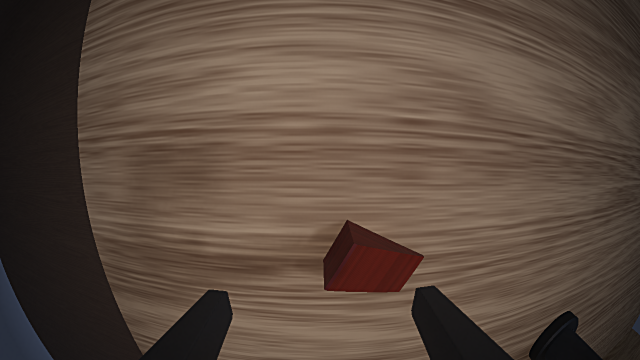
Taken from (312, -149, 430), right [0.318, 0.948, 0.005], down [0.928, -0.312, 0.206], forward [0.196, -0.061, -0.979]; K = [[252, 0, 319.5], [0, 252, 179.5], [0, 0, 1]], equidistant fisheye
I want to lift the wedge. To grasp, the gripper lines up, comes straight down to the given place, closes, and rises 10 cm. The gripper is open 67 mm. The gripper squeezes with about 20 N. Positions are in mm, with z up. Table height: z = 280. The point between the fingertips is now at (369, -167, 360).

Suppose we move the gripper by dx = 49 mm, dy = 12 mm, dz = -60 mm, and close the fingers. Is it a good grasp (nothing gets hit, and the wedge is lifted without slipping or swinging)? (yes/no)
no

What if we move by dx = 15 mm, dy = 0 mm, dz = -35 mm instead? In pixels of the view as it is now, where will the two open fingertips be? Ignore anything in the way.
(264, 282) and (395, 279)

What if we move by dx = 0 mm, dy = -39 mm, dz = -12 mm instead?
(169, 297) and (312, 310)

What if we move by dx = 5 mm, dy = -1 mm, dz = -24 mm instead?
(249, 278) and (397, 276)

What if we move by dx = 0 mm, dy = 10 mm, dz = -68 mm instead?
(280, 227) and (392, 224)

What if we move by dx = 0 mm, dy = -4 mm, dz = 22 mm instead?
(200, 345) and (421, 346)

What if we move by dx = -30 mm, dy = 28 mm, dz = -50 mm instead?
(287, 176) and (419, 174)

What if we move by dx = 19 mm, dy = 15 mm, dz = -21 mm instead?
(291, 299) and (434, 289)
